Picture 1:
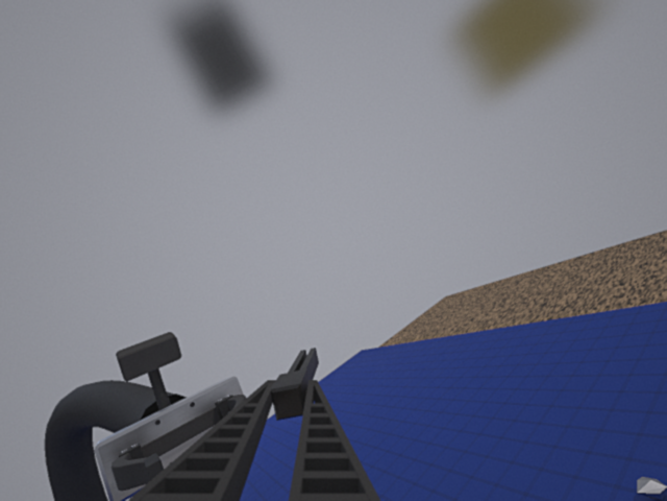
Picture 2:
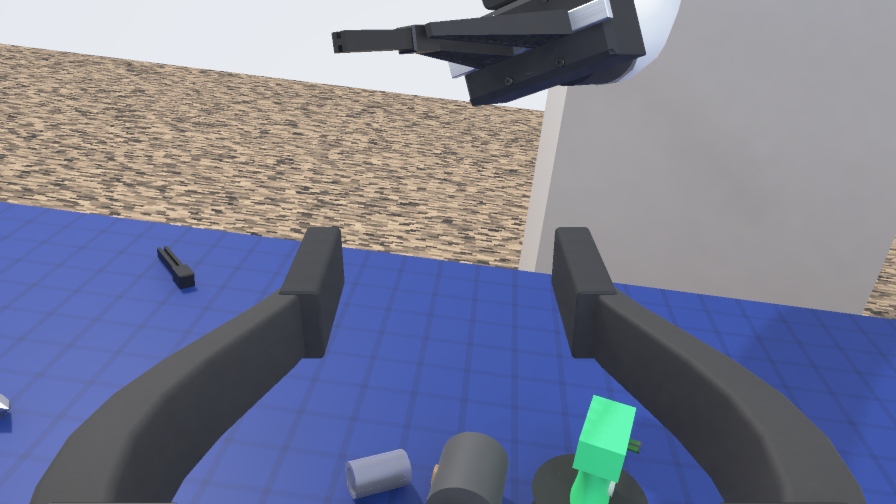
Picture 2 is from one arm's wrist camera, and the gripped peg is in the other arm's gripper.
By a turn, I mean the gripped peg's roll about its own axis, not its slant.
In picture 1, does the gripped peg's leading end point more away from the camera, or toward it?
Away

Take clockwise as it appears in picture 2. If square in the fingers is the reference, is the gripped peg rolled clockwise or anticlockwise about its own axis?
Clockwise

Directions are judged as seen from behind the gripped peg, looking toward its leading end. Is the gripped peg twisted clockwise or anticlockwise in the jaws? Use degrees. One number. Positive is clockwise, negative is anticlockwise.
-12

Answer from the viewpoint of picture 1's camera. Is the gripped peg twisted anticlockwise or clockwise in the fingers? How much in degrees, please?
Anticlockwise, 12°
